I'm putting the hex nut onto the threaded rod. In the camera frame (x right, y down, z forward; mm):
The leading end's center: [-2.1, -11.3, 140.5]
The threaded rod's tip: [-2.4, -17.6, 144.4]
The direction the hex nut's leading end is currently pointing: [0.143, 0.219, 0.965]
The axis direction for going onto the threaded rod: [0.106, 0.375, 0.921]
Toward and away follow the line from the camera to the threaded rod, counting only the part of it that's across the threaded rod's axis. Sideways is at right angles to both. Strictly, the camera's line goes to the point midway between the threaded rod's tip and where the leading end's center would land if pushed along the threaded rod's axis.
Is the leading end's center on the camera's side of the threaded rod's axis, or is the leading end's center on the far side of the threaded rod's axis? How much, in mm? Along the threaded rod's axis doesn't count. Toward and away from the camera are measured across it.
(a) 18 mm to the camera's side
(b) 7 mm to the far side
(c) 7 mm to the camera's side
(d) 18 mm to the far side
c

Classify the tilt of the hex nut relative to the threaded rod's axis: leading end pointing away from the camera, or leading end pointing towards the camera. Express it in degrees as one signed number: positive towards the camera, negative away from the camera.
-8.5

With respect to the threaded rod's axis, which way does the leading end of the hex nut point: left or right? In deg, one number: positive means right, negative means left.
4.3
